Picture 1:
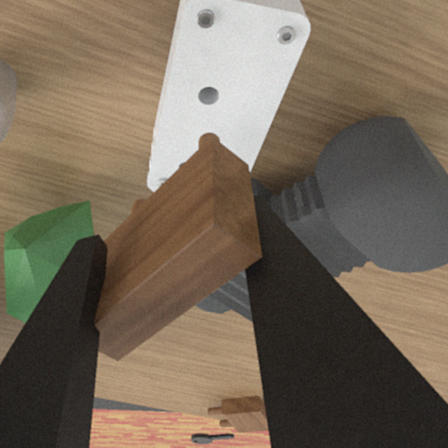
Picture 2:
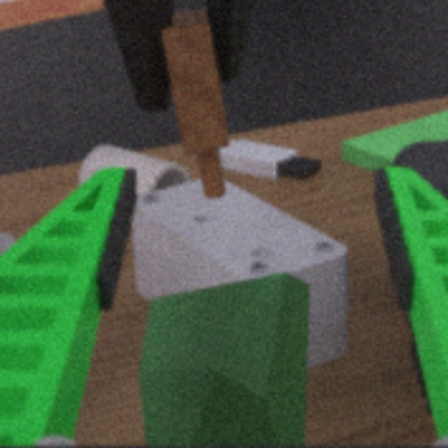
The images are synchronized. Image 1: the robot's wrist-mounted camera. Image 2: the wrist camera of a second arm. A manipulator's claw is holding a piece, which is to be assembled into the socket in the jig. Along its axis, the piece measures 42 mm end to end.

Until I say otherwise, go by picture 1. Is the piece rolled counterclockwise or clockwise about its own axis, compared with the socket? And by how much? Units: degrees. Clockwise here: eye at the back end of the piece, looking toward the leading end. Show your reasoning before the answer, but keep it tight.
Across its leading end, its midline runs from (166, 169) to (181, 180)
Matched to the socket, that would run from (164, 172) to (183, 176)
So it's rolled about 28° clockwise
Answer: Clockwise, 28°
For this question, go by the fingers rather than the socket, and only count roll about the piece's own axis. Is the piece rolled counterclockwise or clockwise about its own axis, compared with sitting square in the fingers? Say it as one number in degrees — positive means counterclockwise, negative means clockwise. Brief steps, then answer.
Across its leading end, its midline runs from (166, 169) to (181, 180)
Square in the fingers, that would run from (170, 166) to (177, 182)
So it's rolled about 30° counterclockwise
Answer: +30
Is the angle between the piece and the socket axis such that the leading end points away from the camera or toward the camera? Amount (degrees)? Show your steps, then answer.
If it were straight, the piece would be seen about 44° from end-on
It's seen about 34° from end-on
Its back end leans 44 - 34 = 10° toward the camera, so its leading end points away from the camera
Answer: Away, 10°
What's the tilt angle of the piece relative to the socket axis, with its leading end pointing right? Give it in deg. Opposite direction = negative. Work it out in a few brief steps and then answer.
Leading end at (174, 174)
30 mm back along its center line: (164, 255)
If it were straight, that would be at (168, 271)
The difference has a component of 3.5 px left
At about 4.76 px/mm, that's 3.5 / 4.76 = 0.7 mm
Its back end leans asin(0.7 / 30) = 1° that way, so its leading end points right
Answer: +1
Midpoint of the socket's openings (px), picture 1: (197, 135)
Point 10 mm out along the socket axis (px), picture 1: (197, 157)
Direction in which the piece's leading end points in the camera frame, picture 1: [0.08, -0.53, 0.84]
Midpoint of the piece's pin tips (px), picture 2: (213, 181)
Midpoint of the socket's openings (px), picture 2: (232, 235)
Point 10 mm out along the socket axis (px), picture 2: (231, 199)
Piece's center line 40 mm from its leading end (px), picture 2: (186, 27)
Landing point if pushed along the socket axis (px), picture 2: (216, 242)
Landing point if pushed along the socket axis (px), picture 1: (176, 135)
